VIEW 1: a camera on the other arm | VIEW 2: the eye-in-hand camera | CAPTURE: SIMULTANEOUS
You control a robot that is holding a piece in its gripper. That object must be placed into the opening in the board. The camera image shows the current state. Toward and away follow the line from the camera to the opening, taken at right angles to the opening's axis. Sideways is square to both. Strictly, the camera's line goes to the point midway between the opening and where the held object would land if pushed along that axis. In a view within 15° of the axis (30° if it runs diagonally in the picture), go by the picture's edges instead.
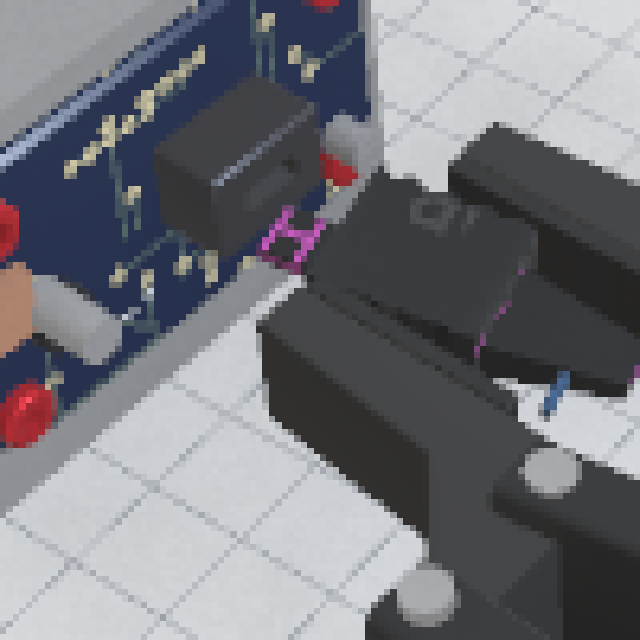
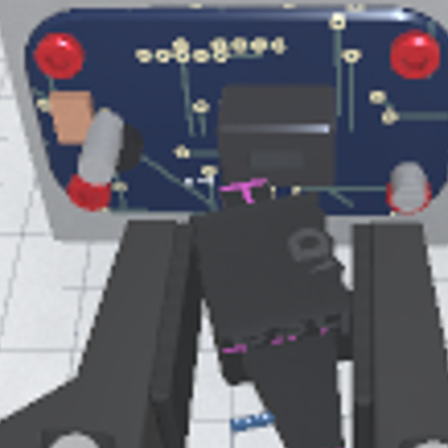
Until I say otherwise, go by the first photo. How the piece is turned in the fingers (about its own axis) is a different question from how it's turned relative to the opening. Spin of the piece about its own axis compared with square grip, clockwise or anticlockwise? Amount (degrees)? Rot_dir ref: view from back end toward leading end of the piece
clockwise, 1 deg

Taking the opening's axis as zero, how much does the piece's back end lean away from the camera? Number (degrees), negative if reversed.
+14

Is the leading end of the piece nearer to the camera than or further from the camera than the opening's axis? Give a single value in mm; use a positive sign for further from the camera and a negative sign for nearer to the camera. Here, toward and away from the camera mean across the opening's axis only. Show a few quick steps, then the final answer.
The first photo: leading end at [274, 232], opening at [271, 184]
The second photo: leading end at [244, 187], opening at [276, 159]
Let g be the gap along the axis, d the offset away from the first photo's camera, and s the offset downward in the first photo
s ≈ 3.6 mm
In the first photo it looks 2.4 mm out along the axis: 0.84 g + 0.55 d = 2.4
In the second photo it looks -3.5 mm across the axis (right is positive): 0.66 d - 0.75 s = -3.5
Solving: g = 3.7 mm, d = -1.2 mm
Final answer: -1.2
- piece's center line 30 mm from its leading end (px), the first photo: [582, 351]
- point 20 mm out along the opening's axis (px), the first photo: [437, 281]
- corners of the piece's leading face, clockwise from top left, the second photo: [219, 187], [268, 177], [269, 187], [220, 197]
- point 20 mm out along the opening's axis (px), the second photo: [266, 289]
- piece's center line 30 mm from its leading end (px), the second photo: [306, 411]
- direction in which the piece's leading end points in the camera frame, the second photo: [-0.27, -0.67, 0.69]
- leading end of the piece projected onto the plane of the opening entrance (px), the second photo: [246, 166]
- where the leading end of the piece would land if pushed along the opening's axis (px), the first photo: [245, 215]
